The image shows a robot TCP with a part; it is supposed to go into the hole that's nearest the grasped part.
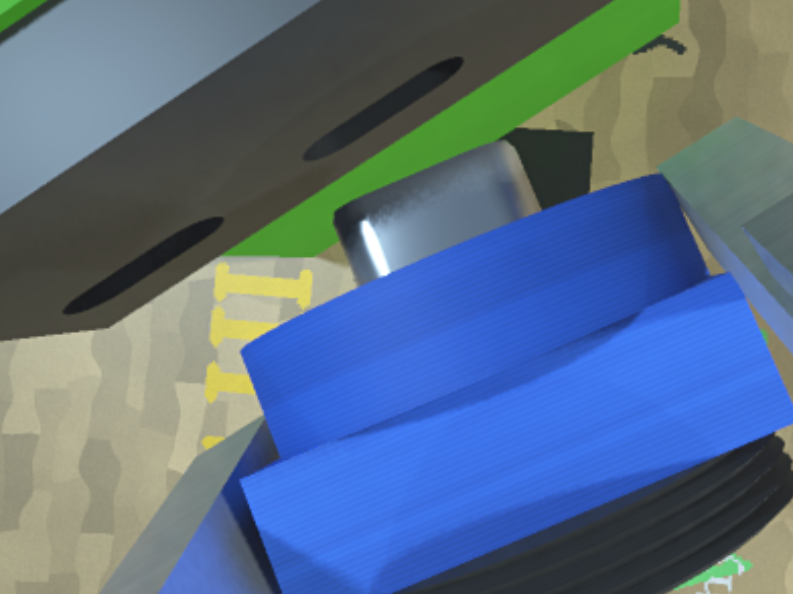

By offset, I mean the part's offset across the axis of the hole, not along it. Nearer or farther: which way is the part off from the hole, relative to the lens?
Nearer
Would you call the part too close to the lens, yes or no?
Yes
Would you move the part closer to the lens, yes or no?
No
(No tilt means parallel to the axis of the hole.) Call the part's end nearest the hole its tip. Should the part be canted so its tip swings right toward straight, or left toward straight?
Left
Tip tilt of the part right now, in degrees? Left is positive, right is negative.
-9°
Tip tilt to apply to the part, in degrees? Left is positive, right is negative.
+9°
